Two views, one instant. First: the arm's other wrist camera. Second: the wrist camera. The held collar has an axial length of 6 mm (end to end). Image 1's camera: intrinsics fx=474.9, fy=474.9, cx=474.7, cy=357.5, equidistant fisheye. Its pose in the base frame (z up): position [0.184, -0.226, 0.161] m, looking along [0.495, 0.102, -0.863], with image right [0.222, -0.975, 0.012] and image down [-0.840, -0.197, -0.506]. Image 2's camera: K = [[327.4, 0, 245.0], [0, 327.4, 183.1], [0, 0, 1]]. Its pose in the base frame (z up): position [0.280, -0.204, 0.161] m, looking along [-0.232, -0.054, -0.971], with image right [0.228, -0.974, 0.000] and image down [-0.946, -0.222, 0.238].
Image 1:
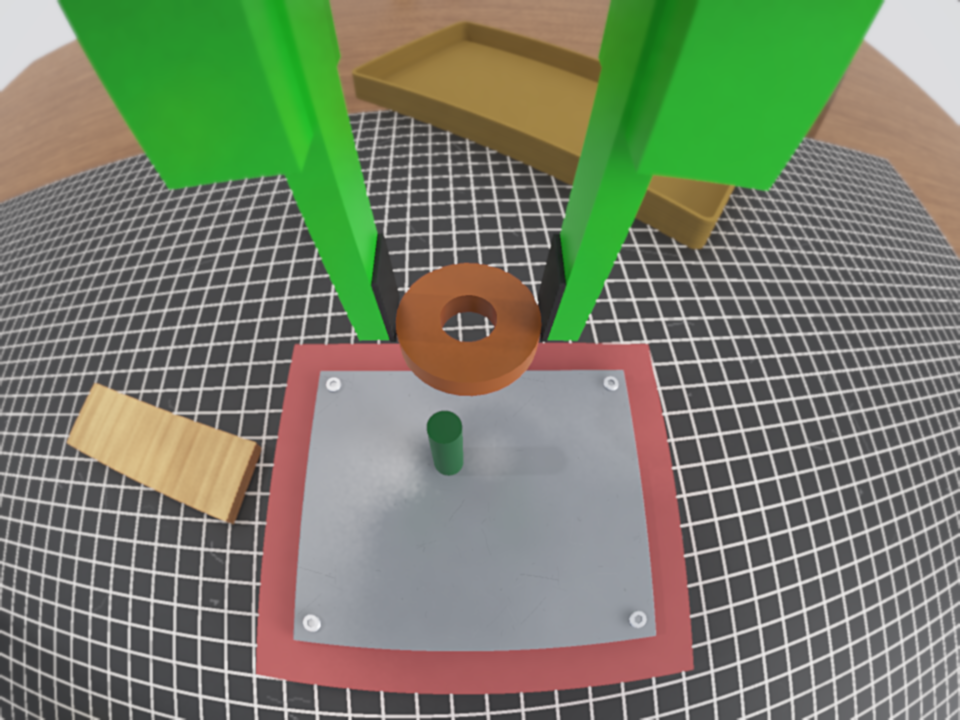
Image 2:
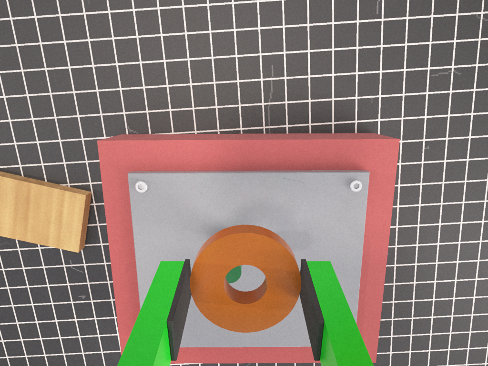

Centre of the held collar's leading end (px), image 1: (468, 334)
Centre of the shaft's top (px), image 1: (444, 426)
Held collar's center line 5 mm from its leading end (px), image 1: (468, 320)
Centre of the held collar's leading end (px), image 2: (245, 273)
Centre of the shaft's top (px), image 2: (229, 272)
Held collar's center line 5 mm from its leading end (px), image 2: (245, 282)
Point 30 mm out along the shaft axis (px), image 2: (223, 330)
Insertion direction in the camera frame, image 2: [0.00, -0.24, 0.97]
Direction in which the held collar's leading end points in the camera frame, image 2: [0.00, -0.24, 0.97]
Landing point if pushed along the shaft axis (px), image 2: (245, 241)
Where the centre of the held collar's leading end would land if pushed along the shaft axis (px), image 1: (468, 382)
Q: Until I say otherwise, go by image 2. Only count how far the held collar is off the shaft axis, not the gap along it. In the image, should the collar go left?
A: Yes
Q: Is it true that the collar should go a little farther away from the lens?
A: Yes
